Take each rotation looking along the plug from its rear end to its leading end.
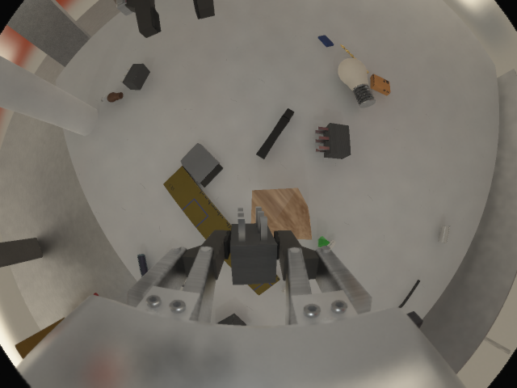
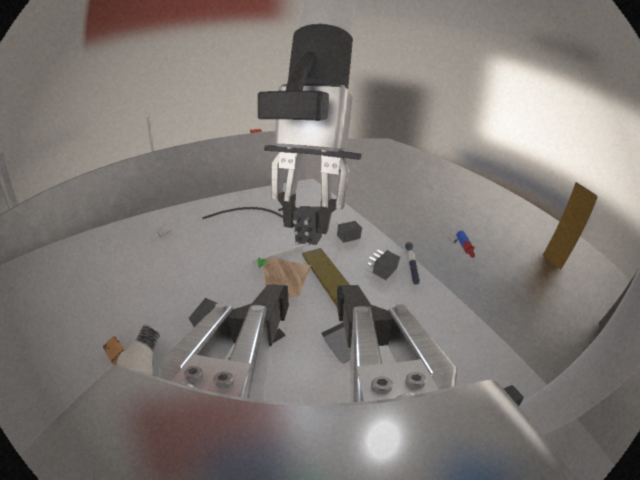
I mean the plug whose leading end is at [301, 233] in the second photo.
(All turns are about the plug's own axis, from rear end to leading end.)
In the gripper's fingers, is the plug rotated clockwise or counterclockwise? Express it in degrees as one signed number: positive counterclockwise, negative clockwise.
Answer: -7
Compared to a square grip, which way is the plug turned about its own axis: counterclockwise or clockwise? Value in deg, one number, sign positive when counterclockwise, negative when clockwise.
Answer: -7
